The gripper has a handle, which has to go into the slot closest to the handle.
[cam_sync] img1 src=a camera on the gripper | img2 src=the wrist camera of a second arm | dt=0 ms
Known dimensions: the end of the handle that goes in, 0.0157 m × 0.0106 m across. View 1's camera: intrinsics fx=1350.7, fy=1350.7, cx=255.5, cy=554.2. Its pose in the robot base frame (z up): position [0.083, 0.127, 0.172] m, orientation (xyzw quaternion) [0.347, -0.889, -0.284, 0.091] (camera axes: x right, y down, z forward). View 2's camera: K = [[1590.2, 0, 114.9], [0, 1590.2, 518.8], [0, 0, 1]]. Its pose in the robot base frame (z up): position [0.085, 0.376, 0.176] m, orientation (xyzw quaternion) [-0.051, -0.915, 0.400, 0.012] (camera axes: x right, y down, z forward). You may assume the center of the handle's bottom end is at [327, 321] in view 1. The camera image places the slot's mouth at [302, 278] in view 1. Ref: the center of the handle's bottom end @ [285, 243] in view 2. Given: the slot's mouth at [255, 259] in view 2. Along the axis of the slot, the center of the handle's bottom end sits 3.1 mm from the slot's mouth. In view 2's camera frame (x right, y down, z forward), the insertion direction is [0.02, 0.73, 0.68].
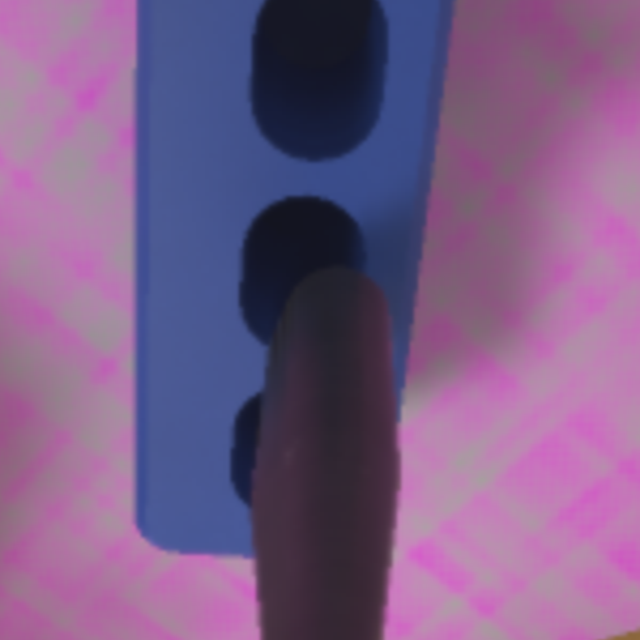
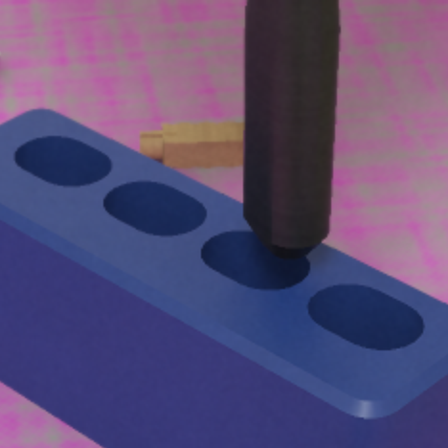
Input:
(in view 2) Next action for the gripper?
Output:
Twist the handle 19° counterclockwise, as seen from its back end. Move the handle 4.5 mm left. Then guide it straight in.

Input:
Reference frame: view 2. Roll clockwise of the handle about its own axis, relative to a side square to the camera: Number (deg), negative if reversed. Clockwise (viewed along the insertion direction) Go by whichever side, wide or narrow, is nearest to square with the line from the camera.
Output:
-31
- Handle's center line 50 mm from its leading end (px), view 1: [323, 590]
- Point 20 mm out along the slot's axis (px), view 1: [300, 363]
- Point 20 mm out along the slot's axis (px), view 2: [260, 144]
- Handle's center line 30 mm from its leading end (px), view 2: [290, 62]
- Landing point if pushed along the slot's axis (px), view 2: [284, 260]
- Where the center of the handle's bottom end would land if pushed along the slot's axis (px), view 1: [327, 309]
